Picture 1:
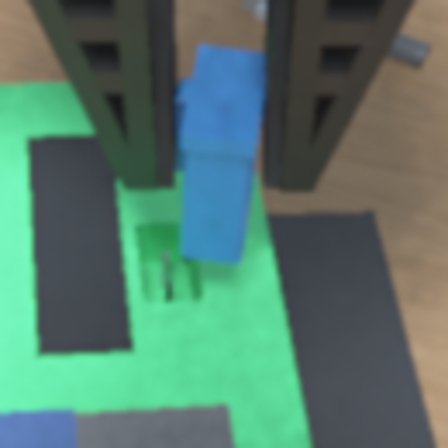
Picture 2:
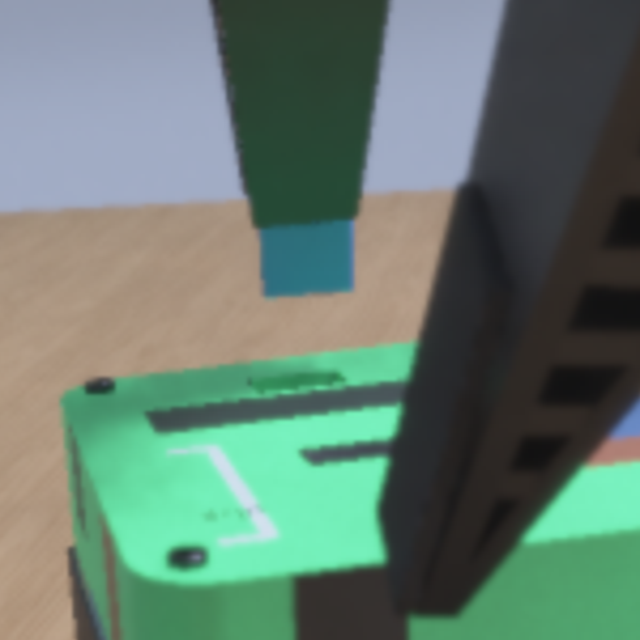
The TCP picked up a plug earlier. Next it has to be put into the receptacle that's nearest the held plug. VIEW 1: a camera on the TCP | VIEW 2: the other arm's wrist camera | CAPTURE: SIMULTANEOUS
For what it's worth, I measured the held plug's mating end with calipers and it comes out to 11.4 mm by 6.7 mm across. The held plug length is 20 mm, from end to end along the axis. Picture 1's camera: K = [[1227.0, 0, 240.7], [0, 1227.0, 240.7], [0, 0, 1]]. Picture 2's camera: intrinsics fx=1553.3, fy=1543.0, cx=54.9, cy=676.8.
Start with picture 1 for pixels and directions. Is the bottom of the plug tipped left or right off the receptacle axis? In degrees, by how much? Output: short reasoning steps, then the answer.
Bottom at [217, 222]
10 mm back along its center line: [221, 160]
If it were straight, that would be at [228, 161]
The difference has a component of 6.4 px left
At about 9.6 px/mm, that's 6.4 / 9.6 = 0.7 mm
Its tail end leans asin(0.7 / 10) = 4° that way, so its bottom points right
Answer: Right, 4°
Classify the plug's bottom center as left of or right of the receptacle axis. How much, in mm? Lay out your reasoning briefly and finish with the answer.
Bottom at [217, 222], receptacle at [168, 261]
Gap along the axis ≈ 10.6 mm
Pushed straight in, it lands at [207, 279]
Its miss has a component of 40.8 px right
Scale that way ≈ 8.52 px/mm
Offset = 40.8 / 8.52 = 4.8 mm
Answer: Right, 4.8 mm
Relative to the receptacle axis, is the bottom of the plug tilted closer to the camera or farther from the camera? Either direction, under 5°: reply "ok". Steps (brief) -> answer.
If it were straight, the plug would be seen about 40° from end-on
It's seen about 40° from end-on
Its tail end leans 40 - 40 = 0°
Answer: ok
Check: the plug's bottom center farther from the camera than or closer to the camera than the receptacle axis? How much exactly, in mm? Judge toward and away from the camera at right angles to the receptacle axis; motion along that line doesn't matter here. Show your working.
Picture 1: bottom at [217, 222], receptacle at [168, 261]
Picture 2: bottom at [308, 288], receptacle at [297, 381]
Let g be the gap along the axis, d the offset away from picture 1's camera, and s the offset to the right in picture 1
s ≈ 4.8 mm
In picture 1 it looks 5.0 mm out along the axis: 0.61 g + 0.79 d - 0.02 s = 5.0
In picture 2 it looks 11.5 mm out along the axis: 0.97 g + 0.26 s = 11.5
Solving: g = 10.6 mm, d = -1.7 mm
Answer: Closer, 1.7 mm
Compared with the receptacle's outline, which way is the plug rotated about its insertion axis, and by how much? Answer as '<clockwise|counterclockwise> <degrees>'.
clockwise 15
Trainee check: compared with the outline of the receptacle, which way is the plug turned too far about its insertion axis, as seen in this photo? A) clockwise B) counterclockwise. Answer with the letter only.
A
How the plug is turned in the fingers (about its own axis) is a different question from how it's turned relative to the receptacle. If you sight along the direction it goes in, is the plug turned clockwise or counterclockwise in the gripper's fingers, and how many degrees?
Clockwise, 7 degrees
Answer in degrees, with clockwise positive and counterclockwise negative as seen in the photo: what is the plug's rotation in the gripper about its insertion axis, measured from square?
+7°
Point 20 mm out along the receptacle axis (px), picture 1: [184, 146]
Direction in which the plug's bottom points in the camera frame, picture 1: [-0.06, 0.64, 0.77]
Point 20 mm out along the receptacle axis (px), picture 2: [292, 220]
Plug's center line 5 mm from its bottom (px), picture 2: [307, 249]
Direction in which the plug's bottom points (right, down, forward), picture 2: [0.12, 0.87, 0.48]
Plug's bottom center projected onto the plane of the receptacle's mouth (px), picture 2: [310, 370]
